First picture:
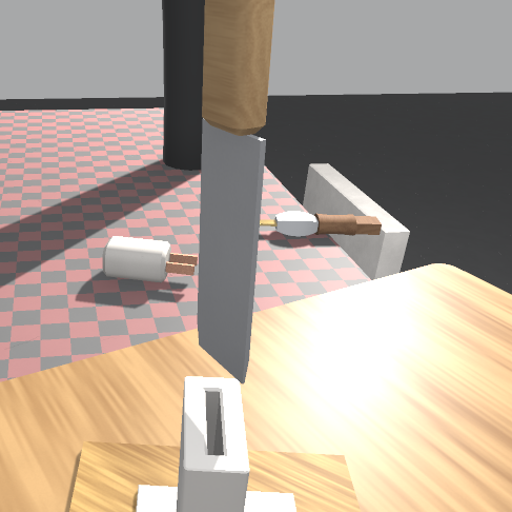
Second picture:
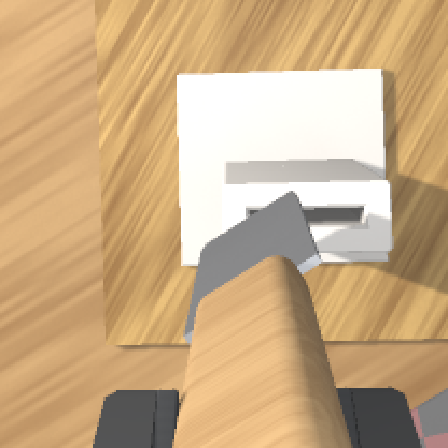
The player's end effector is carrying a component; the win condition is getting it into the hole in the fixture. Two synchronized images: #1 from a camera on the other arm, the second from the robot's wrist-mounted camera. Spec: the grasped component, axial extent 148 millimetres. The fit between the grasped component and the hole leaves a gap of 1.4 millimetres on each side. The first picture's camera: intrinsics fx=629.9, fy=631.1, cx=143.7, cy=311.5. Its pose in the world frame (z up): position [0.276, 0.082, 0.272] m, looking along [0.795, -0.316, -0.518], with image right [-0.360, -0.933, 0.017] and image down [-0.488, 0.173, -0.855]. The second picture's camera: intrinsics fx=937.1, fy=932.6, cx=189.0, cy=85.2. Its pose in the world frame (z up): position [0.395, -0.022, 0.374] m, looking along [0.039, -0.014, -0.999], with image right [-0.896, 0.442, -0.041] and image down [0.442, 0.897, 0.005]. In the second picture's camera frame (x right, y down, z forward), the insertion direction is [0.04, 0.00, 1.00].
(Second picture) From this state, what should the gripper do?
Swing the component's tail end 2° toward the top of the picture, pivoting on its tip. Twist it 31° clockwise, as seen from its tail end. Shift the component 13.5 mm right and 1.2 mm toward the bottom of the picture. Then guide it straight in.
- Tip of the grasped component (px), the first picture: (220, 363)
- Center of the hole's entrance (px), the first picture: (214, 419)
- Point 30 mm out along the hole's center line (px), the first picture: (223, 327)
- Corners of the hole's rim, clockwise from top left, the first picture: (205, 388), (219, 389), (224, 453), (207, 452)
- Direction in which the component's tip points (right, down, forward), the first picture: [0.02, 0.86, 0.50]
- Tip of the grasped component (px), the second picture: (249, 218)
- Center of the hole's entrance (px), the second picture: (307, 218)
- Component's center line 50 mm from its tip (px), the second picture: (251, 273)
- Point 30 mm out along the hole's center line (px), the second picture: (319, 240)
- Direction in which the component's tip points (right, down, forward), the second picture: [0.06, -0.04, 1.00]
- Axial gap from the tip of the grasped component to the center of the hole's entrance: 9.3 mm
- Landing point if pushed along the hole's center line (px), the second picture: (248, 212)
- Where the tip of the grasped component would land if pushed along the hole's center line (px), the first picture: (218, 389)
